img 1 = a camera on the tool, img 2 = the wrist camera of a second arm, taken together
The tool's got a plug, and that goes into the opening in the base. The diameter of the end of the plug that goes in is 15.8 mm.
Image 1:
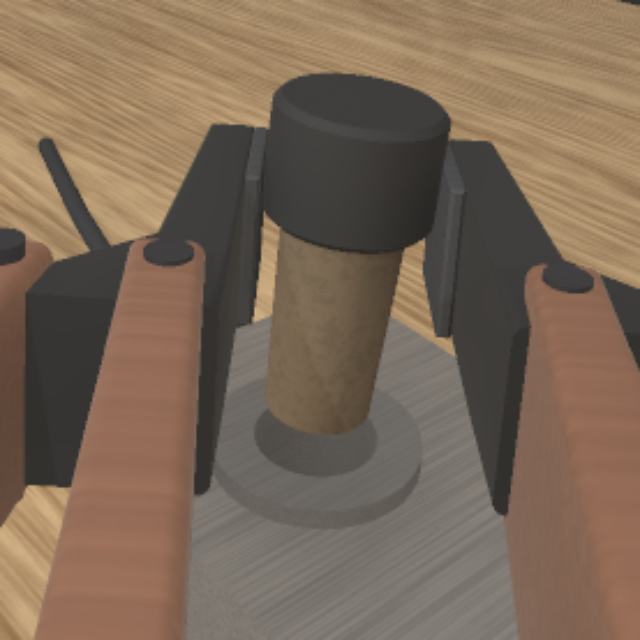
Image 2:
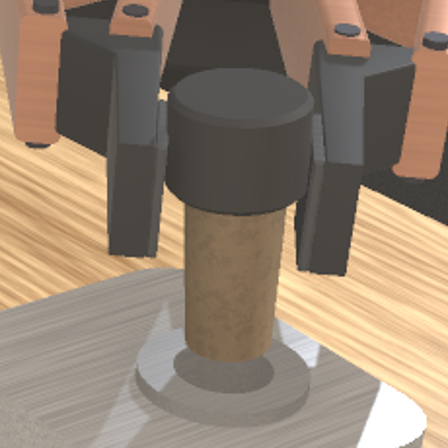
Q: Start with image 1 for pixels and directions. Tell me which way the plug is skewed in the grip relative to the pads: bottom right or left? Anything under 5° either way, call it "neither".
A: neither

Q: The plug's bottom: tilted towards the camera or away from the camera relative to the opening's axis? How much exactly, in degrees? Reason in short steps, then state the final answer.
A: Bottom at x=317, y=400
30 mm back along its center line: x=348, y=194
If it were straight, that would be at x=333, y=193
The difference has a component of 1.2 px away from the camera
At about 3.34 px/mm, that's 1.2 / 3.34 = 0.4 mm
Its tail end leans asin(0.4 / 30) = 1° that way, so its bottom points towards the camera
Answer: Towards, 1°

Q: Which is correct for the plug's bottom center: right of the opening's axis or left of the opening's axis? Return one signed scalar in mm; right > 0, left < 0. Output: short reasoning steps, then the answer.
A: Bottom at x=317, y=400, opening at x=315, y=434
Gap along the axis ≈ 5.1 mm
Pushed straight in, it lands at x=314, y=434
Its miss has a component of 1.5 px left
Scale that way ≈ 7.45 px/mm
Offset = 1.5 / 7.45 = 0.2 mm
Answer: -0.2

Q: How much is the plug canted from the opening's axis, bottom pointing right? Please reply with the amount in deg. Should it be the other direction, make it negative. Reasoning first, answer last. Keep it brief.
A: Bottom at x=317, y=400
30 mm back along its center line: x=348, y=194
If it were straight, that would be at x=333, y=193
The difference has a component of 15.6 px right
At about 7.96 px/mm, that's 15.6 / 7.96 = 2.0 mm
Its tail end leans asin(2.0 / 30) = 4° that way, so its bottom points left
Answer: -4

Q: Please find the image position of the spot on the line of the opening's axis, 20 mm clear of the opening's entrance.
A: x=326, y=301

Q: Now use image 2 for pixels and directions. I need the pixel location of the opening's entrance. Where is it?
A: x=223, y=367

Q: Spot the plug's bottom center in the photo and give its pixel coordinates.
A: x=228, y=340

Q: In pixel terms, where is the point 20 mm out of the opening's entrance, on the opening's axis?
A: x=237, y=258

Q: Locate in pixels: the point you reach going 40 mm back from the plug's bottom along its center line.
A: x=240, y=109

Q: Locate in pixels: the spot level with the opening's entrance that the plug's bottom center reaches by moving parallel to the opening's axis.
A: x=224, y=368

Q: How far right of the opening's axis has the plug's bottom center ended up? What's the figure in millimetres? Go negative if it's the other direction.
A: 0.2
